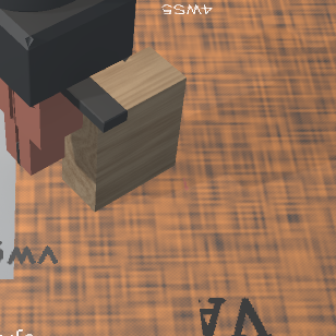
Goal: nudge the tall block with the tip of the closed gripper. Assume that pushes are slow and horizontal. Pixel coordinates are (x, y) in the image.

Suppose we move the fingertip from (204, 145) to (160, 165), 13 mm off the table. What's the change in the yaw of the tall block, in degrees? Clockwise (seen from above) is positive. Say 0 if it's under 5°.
0
